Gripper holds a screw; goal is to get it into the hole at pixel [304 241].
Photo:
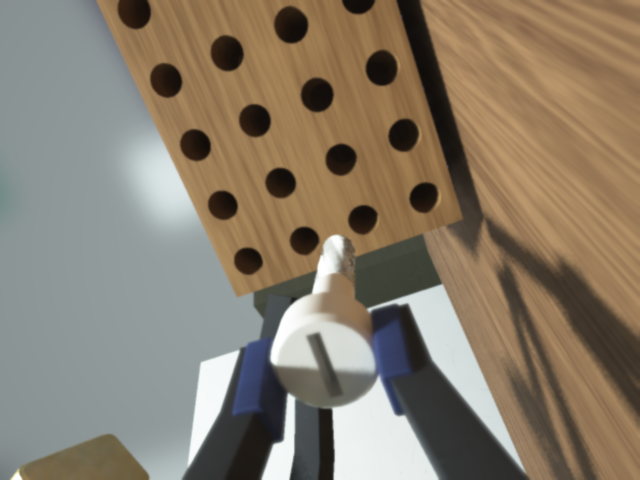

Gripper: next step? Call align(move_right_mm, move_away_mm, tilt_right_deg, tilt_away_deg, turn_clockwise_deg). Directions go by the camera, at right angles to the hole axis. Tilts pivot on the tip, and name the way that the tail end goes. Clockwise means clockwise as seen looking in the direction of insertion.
align(-18.3, 7.7, 1, -1, 0)
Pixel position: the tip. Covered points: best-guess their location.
[339, 249]
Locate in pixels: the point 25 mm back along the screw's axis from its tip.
[336, 268]
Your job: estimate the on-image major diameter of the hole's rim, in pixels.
30
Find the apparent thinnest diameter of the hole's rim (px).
29
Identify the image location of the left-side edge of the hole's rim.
[289, 238]
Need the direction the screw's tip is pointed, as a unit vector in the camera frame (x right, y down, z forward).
[0.08, -0.31, 0.95]
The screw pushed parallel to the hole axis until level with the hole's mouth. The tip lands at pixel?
[339, 233]
